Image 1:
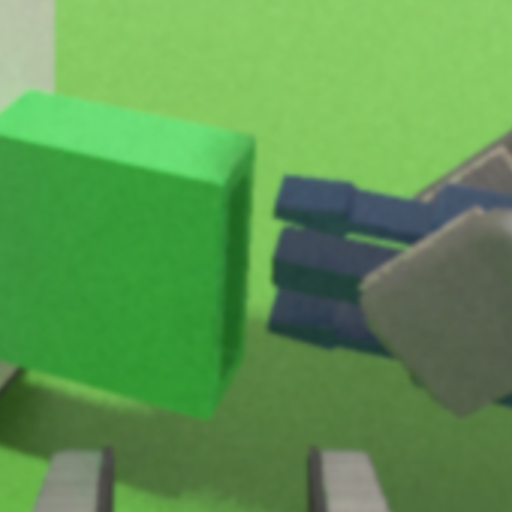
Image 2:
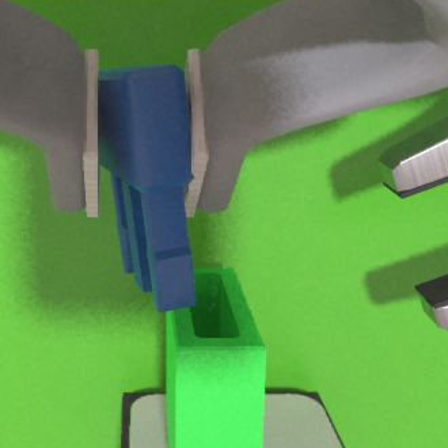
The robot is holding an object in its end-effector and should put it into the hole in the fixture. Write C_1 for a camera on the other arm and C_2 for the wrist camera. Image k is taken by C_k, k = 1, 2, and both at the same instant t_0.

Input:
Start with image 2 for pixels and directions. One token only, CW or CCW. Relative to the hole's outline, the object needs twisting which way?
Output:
CW
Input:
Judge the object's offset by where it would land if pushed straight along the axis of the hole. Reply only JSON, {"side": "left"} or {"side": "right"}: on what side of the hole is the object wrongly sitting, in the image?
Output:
{"side": "left"}
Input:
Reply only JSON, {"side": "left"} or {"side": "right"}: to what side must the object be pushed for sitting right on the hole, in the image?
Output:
{"side": "right"}
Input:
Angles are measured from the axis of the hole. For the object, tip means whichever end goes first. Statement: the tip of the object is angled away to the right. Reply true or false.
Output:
true
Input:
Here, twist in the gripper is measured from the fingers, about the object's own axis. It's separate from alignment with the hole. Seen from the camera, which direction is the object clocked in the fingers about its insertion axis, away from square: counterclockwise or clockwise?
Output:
counterclockwise
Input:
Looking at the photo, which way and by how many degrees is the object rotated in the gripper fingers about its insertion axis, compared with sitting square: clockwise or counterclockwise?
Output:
counterclockwise, 12°
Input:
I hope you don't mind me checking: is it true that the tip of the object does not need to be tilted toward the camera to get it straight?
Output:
Yes
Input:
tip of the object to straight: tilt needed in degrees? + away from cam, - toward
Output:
+2°
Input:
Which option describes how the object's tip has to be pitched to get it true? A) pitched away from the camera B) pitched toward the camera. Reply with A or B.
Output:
A
